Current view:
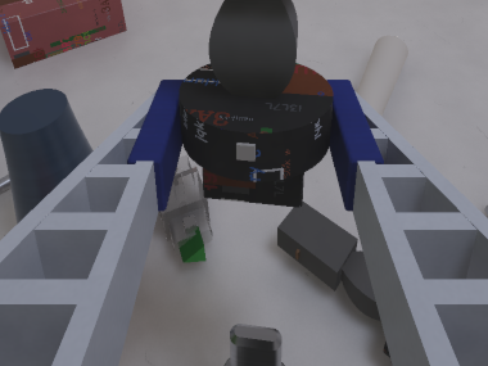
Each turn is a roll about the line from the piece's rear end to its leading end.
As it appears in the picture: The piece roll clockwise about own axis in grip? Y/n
yes
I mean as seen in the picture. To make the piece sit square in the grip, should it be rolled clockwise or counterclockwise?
counterclockwise
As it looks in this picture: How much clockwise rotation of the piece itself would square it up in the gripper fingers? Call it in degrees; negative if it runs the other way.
-7
